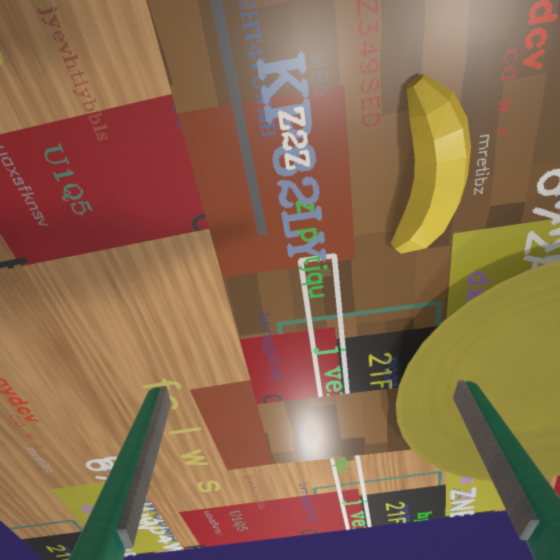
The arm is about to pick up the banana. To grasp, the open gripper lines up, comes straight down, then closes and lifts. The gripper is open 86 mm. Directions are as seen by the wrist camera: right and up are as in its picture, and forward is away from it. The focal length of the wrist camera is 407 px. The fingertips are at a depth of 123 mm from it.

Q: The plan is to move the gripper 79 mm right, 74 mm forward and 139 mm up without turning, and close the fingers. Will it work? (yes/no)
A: no

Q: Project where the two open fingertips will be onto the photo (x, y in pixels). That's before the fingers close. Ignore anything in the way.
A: (375, 64) and (552, 61)

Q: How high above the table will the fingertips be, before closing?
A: 18 mm
